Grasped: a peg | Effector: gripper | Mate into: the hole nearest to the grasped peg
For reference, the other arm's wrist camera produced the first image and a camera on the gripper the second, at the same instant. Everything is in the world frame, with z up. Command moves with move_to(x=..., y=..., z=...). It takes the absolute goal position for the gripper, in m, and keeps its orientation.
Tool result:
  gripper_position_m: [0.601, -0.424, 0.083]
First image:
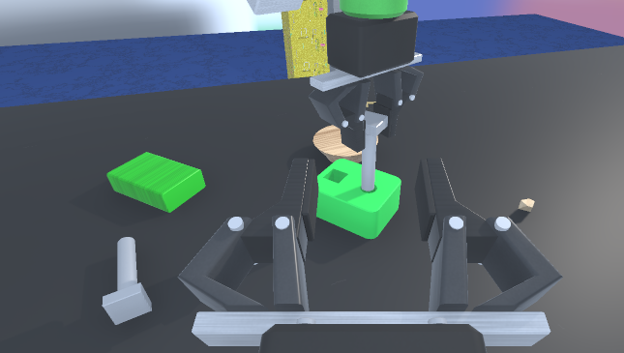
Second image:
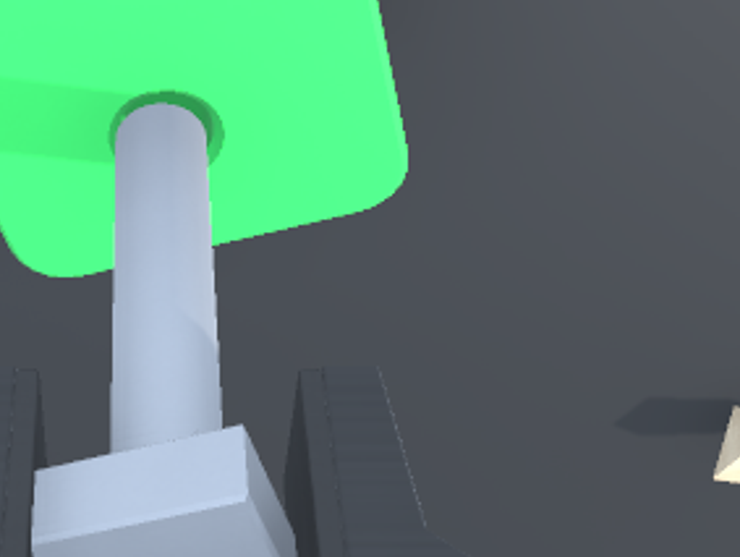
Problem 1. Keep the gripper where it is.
move_to(x=0.601, y=-0.424, z=0.083)
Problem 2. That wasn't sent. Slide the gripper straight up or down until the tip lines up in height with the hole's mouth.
move_to(x=0.601, y=-0.424, z=0.083)
